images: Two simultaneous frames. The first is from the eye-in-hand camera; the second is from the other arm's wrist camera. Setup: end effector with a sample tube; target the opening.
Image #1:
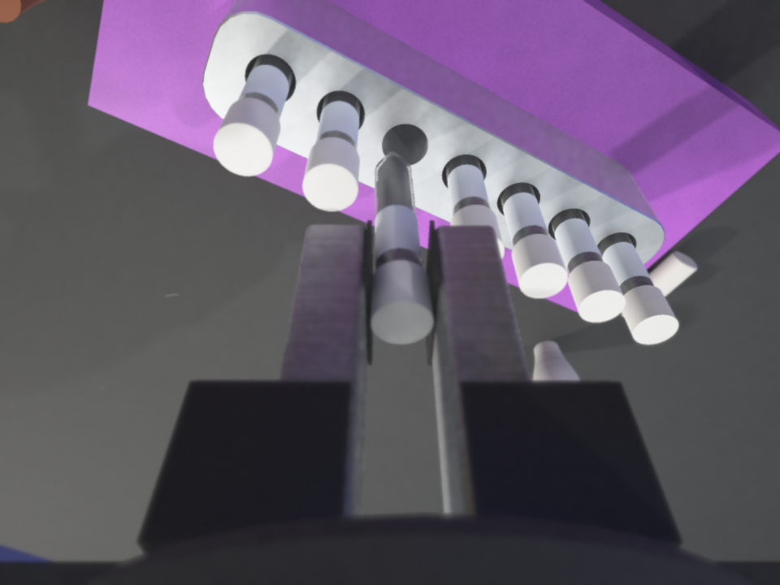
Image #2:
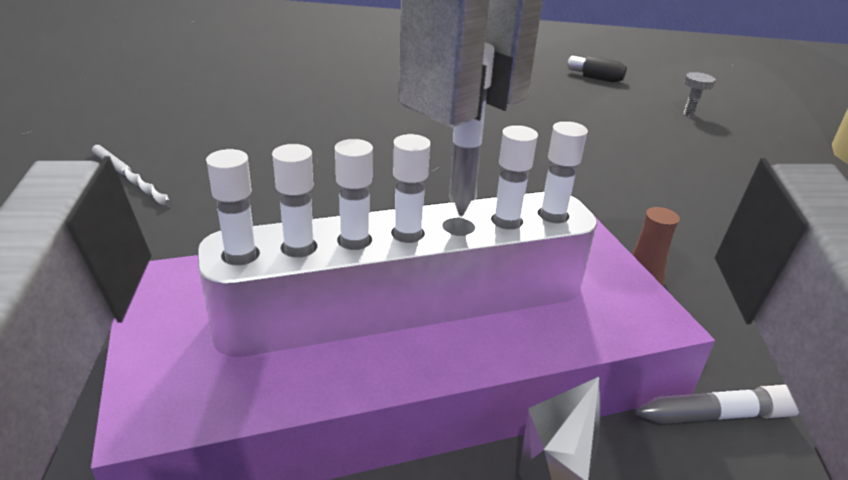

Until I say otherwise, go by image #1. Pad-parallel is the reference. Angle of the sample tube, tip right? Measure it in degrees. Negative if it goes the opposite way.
-1
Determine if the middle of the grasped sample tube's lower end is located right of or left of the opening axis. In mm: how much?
left, 3 mm
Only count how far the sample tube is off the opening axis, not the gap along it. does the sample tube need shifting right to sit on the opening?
yes
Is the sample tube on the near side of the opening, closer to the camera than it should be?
No
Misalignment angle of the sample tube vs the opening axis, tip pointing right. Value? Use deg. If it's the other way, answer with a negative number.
-1
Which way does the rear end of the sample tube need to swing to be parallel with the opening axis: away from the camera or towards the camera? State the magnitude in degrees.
0°
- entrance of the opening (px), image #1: [405, 145]
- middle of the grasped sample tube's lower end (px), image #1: [392, 155]
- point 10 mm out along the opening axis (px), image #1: [406, 167]
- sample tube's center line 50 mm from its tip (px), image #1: [400, 298]
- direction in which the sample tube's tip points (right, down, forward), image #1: [-0.03, -0.69, 0.73]
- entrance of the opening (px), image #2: [458, 226]
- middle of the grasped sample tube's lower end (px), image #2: [460, 217]
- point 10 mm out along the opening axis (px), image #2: [461, 199]
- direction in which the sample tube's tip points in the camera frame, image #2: [-0.04, 0.81, 0.58]
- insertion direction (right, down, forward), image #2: [-0.05, 0.82, 0.56]
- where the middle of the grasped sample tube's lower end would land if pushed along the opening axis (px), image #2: [460, 220]
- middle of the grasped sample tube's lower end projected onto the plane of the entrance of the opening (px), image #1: [392, 153]
